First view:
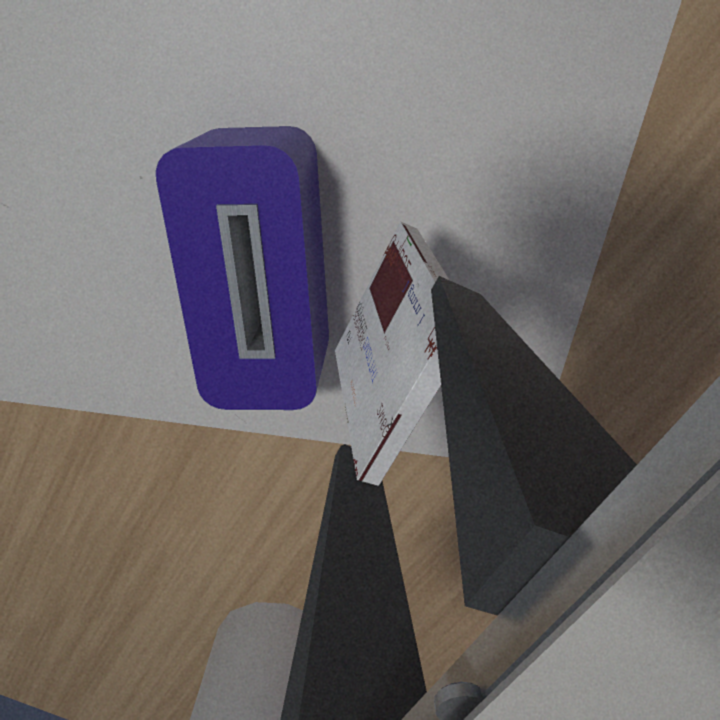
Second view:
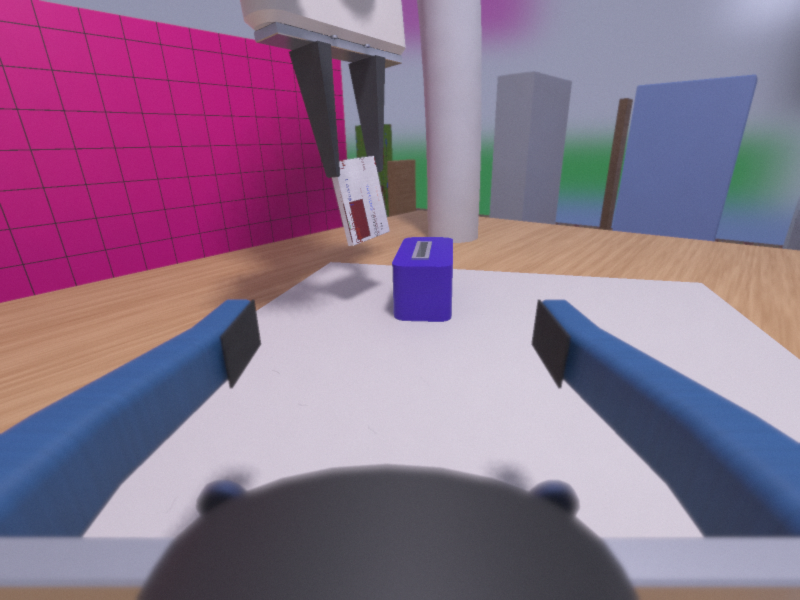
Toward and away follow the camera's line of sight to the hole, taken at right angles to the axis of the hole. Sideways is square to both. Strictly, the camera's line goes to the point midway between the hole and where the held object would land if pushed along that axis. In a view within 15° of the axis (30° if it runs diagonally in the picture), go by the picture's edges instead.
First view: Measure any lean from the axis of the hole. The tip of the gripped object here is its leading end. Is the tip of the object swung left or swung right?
It's swung left.
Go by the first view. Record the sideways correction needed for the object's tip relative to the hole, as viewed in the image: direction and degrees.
Right, 10.8°
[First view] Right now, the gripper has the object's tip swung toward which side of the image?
Left
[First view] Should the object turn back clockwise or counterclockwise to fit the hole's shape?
counterclockwise
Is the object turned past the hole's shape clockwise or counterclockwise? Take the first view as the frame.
clockwise
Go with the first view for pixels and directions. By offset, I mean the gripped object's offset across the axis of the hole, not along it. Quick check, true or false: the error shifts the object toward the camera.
True
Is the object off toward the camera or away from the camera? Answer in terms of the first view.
toward the camera
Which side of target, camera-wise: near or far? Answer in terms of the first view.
Near.
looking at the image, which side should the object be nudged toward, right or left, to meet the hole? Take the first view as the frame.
left
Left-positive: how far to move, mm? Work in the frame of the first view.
38 mm
